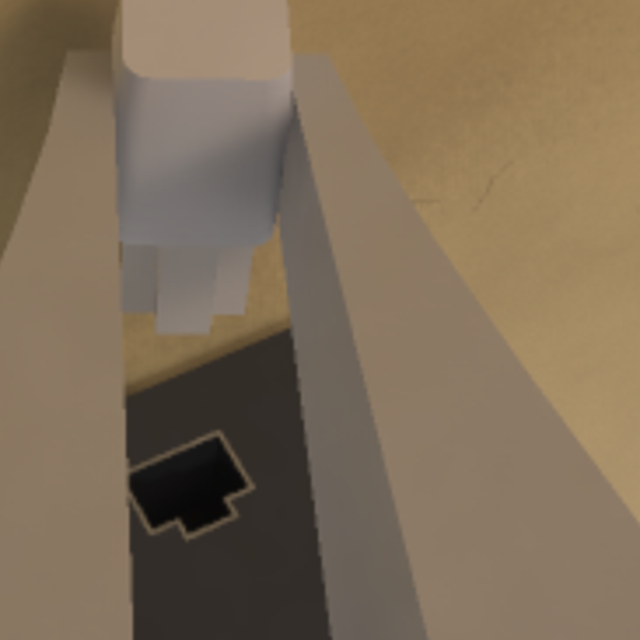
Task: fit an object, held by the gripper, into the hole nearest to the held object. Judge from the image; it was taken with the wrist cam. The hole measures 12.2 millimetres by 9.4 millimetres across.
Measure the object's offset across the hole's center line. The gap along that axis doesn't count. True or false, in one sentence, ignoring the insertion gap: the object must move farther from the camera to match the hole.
True, it must move farther from the camera.
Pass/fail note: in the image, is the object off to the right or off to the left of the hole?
Off to the left
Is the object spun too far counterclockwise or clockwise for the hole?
Clockwise
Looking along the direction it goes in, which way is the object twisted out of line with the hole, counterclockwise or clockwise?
It's twisted 26.8° clockwise out of line.
